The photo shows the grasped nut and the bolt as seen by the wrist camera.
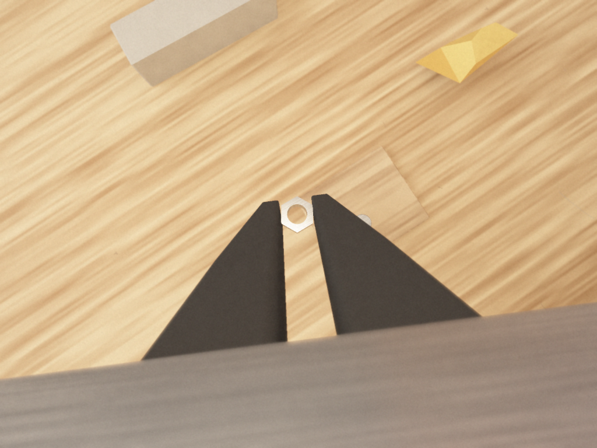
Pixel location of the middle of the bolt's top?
(362, 223)
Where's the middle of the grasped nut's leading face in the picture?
(297, 216)
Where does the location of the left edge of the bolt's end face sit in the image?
(353, 223)
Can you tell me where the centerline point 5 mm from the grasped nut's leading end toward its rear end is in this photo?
(297, 214)
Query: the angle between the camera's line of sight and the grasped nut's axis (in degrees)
7
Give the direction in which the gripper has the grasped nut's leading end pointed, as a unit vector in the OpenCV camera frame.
[0.00, 0.11, 0.99]
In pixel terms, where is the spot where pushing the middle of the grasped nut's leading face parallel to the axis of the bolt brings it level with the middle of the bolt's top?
(297, 216)
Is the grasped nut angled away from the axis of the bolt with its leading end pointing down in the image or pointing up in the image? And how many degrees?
2 deg down
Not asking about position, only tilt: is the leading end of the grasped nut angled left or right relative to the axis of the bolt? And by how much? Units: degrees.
0 deg
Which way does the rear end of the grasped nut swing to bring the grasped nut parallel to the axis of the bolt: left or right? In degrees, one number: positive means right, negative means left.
0
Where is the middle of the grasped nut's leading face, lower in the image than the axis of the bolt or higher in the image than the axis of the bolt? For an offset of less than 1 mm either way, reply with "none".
Higher
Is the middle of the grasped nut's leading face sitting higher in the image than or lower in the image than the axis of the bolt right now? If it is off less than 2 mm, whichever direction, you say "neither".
Higher
